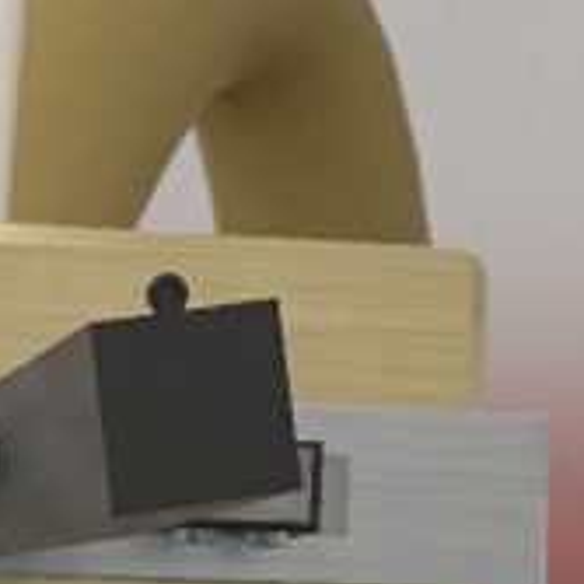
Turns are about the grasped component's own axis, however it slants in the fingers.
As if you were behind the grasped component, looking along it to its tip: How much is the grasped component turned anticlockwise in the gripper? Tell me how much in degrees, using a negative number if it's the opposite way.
-10
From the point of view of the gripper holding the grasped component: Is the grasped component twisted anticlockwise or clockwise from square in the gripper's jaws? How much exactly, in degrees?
10° clockwise
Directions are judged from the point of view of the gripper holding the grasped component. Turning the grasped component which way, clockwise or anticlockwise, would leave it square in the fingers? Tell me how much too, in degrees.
10° anticlockwise
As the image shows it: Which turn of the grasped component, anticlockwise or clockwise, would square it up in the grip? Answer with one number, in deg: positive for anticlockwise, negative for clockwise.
-10
